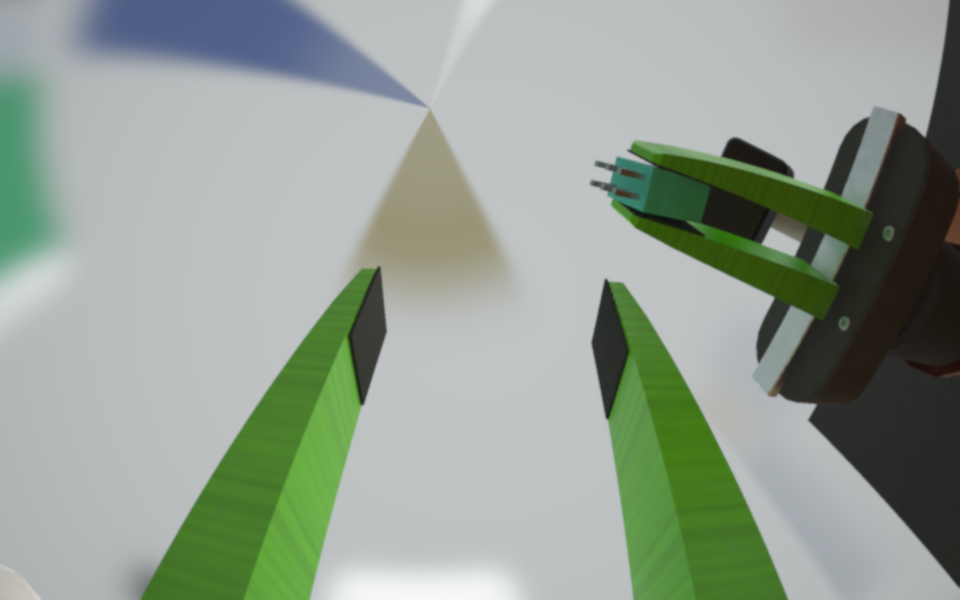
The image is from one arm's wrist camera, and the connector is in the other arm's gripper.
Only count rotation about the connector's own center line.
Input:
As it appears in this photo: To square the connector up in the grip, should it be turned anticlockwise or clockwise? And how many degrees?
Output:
clockwise, 6.1°
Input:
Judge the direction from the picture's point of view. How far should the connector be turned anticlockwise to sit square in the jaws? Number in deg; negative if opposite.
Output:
-6.1
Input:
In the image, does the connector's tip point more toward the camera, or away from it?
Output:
toward
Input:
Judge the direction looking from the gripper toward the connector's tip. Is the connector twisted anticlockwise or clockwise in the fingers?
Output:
clockwise
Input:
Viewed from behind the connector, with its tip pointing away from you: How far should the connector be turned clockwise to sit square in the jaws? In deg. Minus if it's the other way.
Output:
-6.1
